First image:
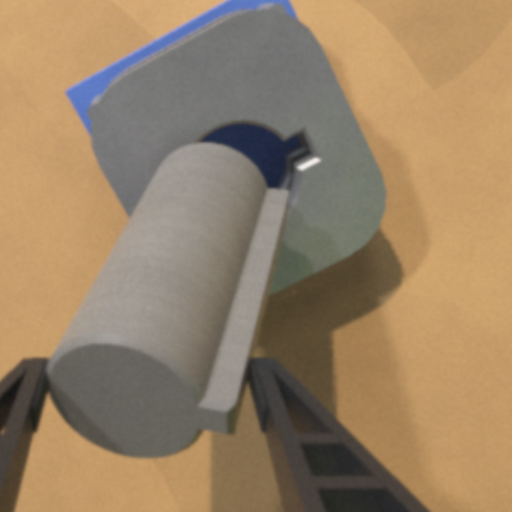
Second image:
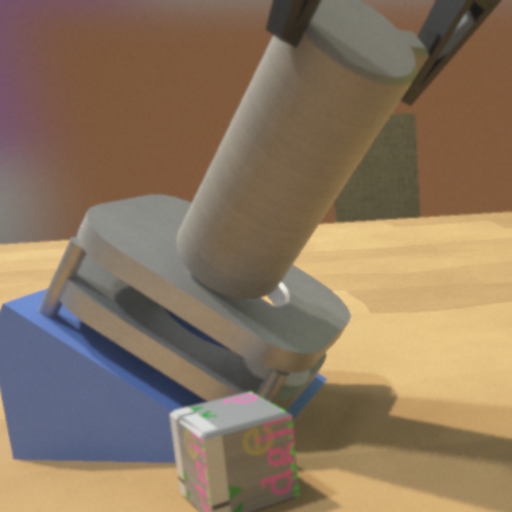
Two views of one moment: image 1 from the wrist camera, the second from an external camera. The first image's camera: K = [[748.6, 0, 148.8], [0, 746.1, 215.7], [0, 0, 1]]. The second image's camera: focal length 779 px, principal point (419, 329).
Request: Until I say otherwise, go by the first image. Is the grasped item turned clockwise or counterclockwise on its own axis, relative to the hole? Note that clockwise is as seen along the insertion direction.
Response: Clockwise

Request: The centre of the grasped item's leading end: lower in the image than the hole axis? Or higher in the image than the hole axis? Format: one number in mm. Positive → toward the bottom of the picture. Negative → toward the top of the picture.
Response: 2.0

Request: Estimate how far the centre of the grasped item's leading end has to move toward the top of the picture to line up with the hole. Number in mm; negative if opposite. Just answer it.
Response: 2.0

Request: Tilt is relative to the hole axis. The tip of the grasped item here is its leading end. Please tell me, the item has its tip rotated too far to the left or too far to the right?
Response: Too far to the right.

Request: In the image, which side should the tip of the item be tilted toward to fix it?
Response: Left

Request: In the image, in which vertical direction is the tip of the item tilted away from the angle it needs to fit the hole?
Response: Up

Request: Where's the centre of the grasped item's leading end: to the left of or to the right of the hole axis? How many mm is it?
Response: Left, 8.3 mm

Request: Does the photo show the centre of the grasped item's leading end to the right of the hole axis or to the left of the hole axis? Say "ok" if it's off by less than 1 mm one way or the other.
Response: Left
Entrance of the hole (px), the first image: (240, 181)
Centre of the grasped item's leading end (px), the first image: (211, 193)
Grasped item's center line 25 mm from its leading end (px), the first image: (188, 246)
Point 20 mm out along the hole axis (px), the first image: (250, 199)
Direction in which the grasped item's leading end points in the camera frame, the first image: [0.28, -0.52, 0.81]
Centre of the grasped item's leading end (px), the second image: (230, 257)
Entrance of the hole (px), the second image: (238, 273)
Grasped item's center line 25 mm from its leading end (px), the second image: (265, 195)
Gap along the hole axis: 5.6 mm
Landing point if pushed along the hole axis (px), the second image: (221, 274)
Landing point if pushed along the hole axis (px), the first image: (209, 188)
